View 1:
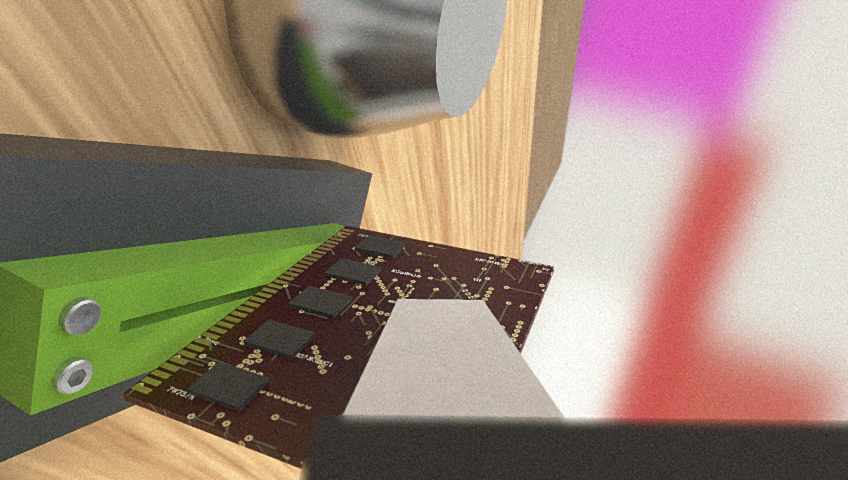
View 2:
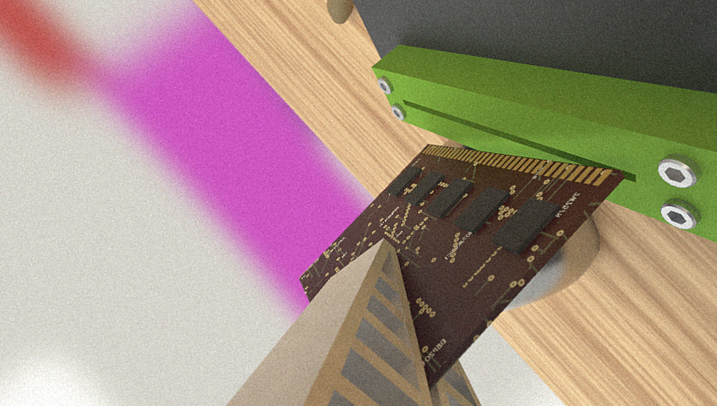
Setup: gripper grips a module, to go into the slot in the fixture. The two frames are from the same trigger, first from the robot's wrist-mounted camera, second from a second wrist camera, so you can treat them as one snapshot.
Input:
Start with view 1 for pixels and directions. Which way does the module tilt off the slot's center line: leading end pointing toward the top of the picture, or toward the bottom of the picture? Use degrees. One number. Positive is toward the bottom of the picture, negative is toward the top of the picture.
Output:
7.5
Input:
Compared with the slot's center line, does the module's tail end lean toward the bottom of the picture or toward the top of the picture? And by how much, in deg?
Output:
Up, 7.5°
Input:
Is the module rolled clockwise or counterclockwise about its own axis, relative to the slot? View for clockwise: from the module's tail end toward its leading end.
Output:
Counterclockwise
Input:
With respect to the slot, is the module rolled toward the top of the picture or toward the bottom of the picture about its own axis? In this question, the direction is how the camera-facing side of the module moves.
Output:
Down
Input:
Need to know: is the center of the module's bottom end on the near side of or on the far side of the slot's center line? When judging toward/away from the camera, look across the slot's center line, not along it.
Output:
Near side
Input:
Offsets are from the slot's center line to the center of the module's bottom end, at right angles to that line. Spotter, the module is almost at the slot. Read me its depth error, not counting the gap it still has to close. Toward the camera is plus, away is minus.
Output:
+6 mm
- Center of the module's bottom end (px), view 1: (262, 290)
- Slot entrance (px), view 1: (261, 289)
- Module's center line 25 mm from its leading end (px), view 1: (361, 316)
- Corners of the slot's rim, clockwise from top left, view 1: (125, 320), (342, 264), (341, 271), (124, 331)
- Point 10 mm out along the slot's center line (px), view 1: (295, 304)
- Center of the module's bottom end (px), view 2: (495, 154)
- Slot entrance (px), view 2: (489, 130)
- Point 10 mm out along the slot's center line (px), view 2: (460, 156)
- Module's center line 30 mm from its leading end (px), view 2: (409, 246)
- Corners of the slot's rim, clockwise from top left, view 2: (404, 100), (630, 172), (631, 181), (406, 105)
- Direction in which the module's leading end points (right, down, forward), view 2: [0.69, -0.72, 0.07]
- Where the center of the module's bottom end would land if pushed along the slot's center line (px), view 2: (508, 143)
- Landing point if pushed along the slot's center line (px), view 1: (247, 284)
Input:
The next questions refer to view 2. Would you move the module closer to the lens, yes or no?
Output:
No
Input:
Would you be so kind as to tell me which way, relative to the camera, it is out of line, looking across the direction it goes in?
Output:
Toward the camera
